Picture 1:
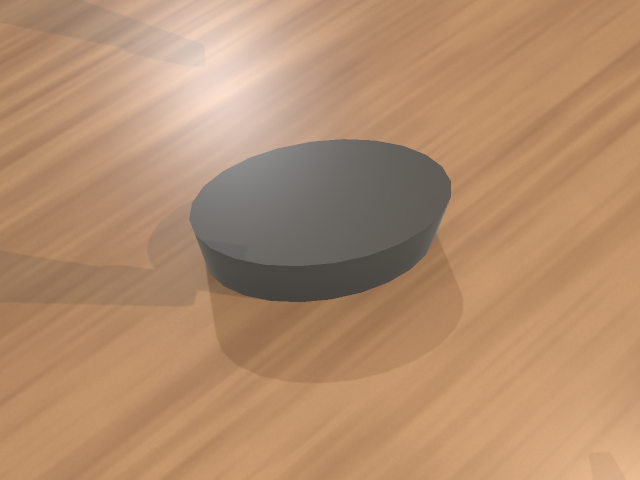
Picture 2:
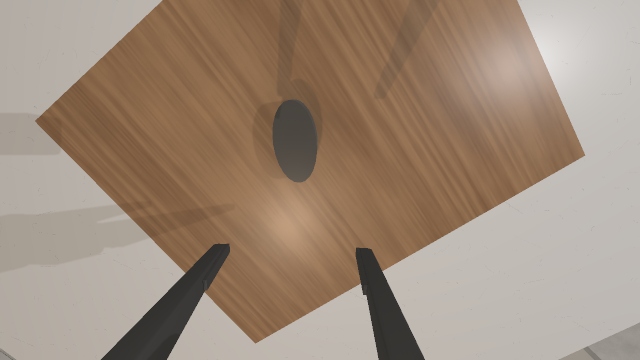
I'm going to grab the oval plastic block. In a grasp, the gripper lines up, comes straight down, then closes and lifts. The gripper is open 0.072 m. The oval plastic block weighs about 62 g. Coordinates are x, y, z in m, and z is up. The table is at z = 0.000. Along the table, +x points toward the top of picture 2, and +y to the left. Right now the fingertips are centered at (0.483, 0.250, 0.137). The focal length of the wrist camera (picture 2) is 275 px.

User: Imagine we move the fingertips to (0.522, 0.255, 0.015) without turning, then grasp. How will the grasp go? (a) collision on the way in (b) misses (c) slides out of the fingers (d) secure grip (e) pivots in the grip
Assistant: d

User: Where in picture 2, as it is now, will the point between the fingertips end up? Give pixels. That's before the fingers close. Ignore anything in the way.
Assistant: (299, 144)
